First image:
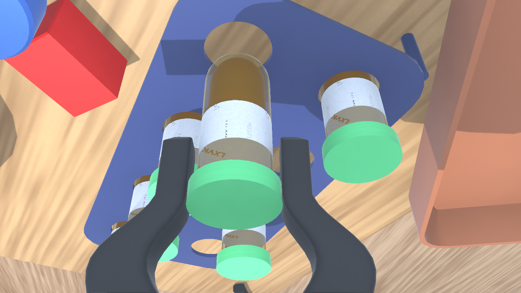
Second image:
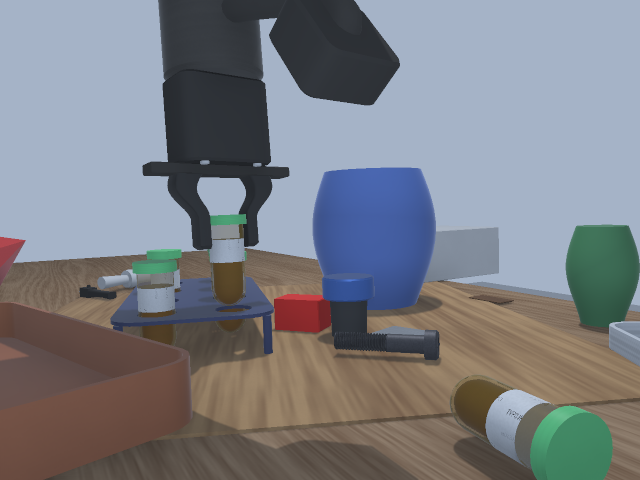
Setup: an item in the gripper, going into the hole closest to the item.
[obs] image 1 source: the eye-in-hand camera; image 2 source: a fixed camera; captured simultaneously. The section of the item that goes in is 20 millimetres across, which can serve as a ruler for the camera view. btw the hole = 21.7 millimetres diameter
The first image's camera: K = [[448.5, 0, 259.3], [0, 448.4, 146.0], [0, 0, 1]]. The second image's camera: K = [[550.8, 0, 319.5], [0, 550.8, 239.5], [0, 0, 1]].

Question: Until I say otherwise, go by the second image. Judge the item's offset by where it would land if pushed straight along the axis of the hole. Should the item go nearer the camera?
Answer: Yes
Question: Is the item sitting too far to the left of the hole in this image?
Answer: Yes
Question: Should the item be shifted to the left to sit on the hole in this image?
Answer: No
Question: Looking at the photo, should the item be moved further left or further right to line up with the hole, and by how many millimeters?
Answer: Further right, 2.1 mm
